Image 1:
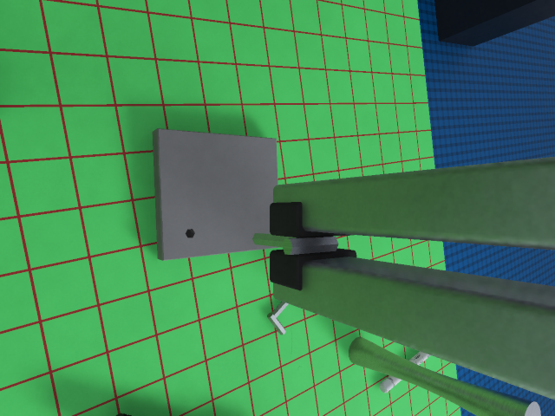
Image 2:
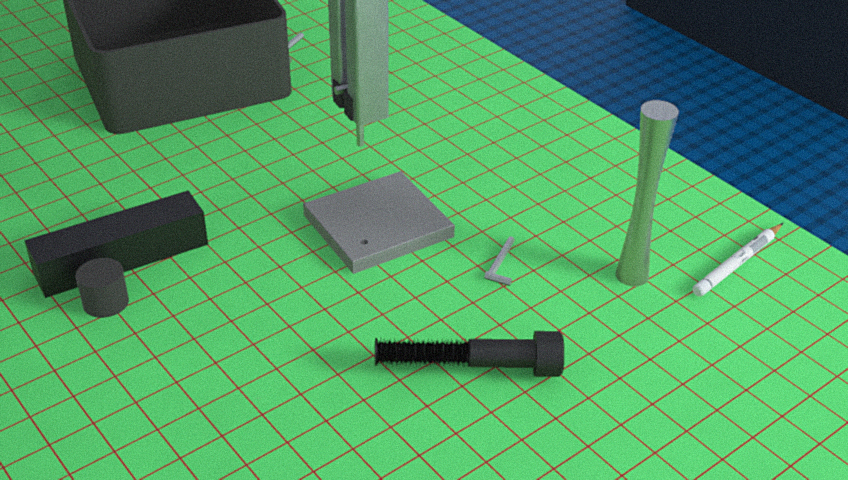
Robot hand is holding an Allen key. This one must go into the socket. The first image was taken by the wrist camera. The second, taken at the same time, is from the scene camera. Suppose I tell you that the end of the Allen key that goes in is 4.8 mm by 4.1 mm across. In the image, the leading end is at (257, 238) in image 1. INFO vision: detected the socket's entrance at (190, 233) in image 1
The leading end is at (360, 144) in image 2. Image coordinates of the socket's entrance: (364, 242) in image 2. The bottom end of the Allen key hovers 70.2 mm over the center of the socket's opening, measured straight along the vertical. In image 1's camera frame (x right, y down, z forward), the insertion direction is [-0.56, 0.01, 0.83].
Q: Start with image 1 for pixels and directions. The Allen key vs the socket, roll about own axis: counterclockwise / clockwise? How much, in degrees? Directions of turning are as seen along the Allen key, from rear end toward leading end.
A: 2° clockwise

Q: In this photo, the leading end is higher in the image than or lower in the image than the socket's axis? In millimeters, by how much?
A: 1.1 mm higher

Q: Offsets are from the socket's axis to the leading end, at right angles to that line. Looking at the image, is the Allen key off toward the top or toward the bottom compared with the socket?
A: It's off toward the top of the image.

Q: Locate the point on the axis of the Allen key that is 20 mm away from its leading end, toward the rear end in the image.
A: (288, 241)

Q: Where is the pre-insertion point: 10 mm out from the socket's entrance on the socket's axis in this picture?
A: (197, 234)

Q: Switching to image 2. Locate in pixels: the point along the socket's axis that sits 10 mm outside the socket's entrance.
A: (363, 229)

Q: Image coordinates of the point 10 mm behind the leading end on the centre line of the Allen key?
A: (359, 129)

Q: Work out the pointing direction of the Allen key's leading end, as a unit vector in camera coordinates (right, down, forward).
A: [-0.01, 0.79, 0.61]

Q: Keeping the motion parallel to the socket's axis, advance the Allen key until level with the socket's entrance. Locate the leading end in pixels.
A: (363, 241)

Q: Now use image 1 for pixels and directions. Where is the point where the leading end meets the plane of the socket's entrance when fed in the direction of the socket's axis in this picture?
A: (190, 231)
